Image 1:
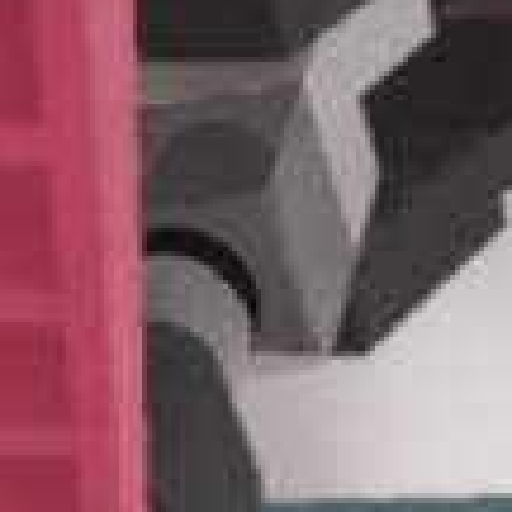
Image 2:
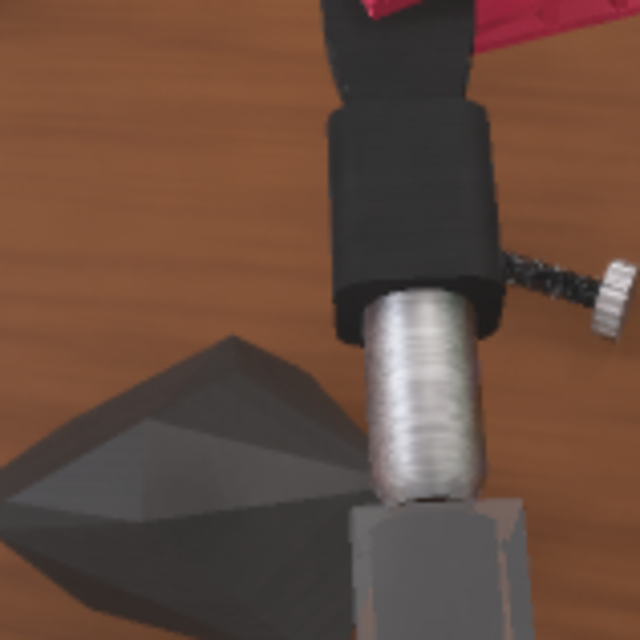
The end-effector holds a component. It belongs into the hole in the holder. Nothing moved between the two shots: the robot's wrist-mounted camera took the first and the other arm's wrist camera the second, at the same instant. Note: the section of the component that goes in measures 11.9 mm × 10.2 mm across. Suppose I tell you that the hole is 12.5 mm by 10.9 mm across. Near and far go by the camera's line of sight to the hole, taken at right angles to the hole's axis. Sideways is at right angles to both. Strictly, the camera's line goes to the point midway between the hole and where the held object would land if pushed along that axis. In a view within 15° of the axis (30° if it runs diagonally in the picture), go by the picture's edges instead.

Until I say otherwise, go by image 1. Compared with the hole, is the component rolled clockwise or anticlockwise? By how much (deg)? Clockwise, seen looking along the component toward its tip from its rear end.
0 deg
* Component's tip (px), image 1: (185, 308)
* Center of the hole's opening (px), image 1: (187, 298)
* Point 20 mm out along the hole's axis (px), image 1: (137, 434)
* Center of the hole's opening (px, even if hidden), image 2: (432, 528)
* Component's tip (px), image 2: (431, 509)
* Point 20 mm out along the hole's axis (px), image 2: (418, 316)
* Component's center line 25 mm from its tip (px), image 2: (414, 251)
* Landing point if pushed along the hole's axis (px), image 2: (432, 528)
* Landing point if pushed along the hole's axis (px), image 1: (189, 297)
